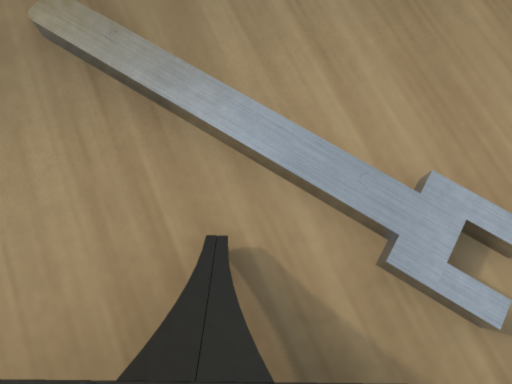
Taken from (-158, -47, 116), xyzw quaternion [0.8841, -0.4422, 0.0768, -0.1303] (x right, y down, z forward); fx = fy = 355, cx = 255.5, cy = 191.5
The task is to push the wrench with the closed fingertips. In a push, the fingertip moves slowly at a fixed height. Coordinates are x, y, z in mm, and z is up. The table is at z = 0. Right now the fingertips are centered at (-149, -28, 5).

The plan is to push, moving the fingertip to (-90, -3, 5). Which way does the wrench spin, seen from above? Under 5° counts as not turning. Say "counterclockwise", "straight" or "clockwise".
clockwise

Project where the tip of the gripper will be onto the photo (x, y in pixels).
(264, 72)

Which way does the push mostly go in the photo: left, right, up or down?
up

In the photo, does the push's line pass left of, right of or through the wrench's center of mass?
Left of it

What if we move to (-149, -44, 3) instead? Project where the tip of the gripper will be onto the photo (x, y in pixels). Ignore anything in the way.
(257, 274)

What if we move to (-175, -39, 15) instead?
(186, 339)
